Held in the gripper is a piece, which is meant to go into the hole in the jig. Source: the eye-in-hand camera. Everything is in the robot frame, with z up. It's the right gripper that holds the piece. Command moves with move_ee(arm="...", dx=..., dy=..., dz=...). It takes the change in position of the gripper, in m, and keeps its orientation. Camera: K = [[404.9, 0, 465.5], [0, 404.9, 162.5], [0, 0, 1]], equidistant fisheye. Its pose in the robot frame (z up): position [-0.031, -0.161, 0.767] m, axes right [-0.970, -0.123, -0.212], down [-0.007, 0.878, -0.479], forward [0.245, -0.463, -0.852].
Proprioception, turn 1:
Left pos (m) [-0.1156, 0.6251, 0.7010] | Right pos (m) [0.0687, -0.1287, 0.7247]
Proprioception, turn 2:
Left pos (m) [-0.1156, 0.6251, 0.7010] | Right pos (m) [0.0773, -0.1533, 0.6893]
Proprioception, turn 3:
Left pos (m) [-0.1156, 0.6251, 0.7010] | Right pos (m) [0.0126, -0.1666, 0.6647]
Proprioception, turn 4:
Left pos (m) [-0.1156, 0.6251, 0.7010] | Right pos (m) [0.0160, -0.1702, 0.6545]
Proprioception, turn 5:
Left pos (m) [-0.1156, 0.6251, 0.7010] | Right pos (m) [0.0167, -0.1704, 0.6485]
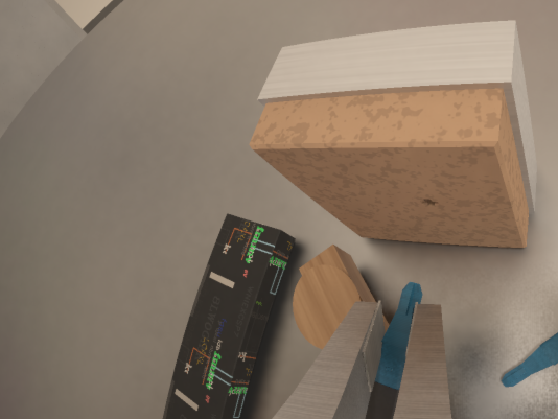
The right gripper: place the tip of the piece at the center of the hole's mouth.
move_ee(arm="right", dx=0.0001, dy=-0.0279, dz=-0.0016)
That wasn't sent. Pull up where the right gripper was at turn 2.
[0.0773, -0.1533, 0.6893]
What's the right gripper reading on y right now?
-0.1704
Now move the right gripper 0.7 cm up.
move_ee(arm="right", dx=0.0000, dy=0.0000, dz=0.0070)
